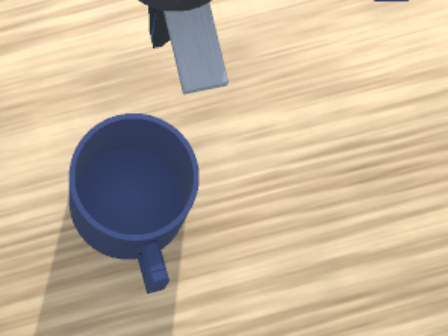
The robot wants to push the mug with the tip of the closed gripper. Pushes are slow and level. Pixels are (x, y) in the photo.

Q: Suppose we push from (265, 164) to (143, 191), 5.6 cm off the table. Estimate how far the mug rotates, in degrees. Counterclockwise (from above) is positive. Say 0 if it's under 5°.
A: 0
